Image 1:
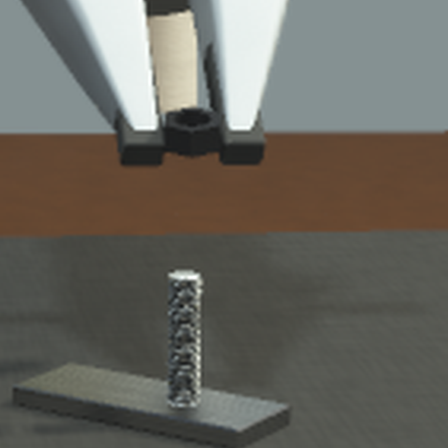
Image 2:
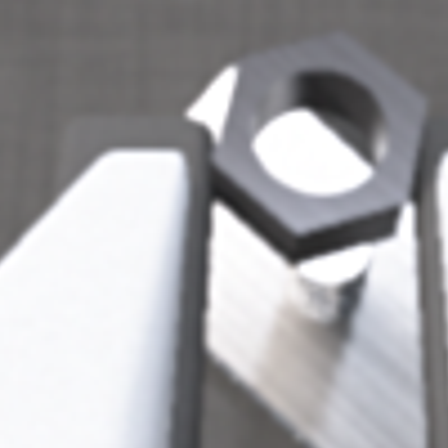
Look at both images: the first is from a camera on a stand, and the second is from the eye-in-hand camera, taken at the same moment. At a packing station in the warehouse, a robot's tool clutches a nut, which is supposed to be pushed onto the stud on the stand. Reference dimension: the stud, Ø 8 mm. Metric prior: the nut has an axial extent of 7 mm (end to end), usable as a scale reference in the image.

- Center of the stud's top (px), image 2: (329, 236)
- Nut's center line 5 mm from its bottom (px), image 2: (318, 140)
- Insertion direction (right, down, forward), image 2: [0.00, 0.24, 0.97]
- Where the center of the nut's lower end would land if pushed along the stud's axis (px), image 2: (314, 237)
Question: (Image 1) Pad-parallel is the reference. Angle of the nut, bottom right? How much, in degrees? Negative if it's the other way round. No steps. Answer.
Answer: +3.5
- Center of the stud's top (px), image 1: (185, 275)
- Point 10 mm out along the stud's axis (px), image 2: (330, 218)
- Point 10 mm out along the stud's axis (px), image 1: (185, 234)
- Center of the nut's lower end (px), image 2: (314, 170)
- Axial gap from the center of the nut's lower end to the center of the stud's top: 31.0 mm
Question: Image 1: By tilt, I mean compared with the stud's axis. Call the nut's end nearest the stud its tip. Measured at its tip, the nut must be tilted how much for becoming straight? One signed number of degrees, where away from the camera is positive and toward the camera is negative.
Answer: -13.4°
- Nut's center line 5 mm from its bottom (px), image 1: (192, 126)
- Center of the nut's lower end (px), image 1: (192, 145)
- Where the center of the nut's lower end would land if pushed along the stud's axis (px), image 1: (190, 275)
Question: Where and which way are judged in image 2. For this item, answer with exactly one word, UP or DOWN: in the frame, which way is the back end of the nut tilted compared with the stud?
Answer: UP
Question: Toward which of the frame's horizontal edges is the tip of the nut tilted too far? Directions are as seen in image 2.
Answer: Toward the bottom edge
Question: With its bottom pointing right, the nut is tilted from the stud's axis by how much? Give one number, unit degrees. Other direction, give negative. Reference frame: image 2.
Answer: -3.5
